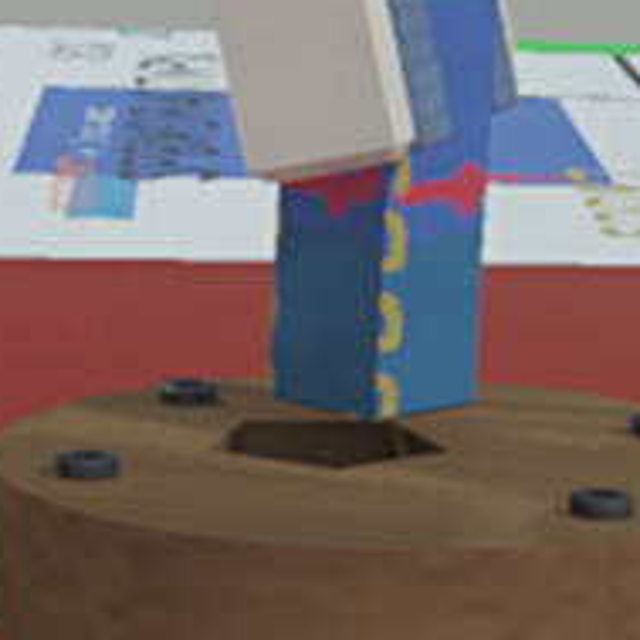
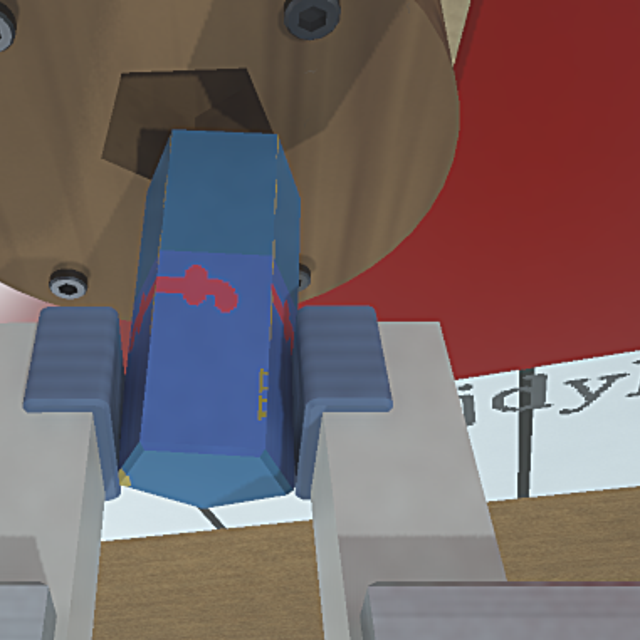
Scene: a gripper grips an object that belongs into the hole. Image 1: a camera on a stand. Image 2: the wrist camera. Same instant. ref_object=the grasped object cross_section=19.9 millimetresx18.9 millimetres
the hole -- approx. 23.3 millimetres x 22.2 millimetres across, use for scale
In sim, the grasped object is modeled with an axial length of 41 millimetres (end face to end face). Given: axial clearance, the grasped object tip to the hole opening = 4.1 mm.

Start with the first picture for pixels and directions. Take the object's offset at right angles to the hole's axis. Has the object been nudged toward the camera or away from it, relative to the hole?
Away from it
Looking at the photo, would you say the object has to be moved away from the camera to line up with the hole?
No
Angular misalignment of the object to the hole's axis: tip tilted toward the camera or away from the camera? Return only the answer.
away
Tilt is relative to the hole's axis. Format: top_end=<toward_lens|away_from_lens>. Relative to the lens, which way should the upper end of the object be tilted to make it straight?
top_end=away_from_lens
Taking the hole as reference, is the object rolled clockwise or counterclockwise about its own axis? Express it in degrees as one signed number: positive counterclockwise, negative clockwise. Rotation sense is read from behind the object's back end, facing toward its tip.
-2
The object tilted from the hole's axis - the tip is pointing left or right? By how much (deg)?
left, 1°
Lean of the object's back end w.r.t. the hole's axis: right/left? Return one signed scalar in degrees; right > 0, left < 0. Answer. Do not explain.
1
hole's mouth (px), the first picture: x=326, y=442
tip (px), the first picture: x=369, y=394
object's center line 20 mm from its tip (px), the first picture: x=379, y=194
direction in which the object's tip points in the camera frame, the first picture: [-0.07, 0.96, 0.28]
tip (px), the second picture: x=224, y=175
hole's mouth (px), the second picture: x=189, y=133
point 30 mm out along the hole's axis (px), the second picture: x=186, y=337
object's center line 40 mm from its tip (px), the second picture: x=203, y=471
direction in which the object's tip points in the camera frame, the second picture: [0.07, -0.90, 0.42]
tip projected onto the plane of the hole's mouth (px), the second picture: x=223, y=150
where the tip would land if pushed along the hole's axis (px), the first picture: x=368, y=435
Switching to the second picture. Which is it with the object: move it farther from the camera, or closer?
Move it closer to the camera, 3 mm.
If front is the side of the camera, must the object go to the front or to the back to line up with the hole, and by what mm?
To the front, 3 mm.
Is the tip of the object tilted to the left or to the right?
The tip is tilted to the right.
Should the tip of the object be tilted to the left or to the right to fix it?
The tip should be tilted to the left.
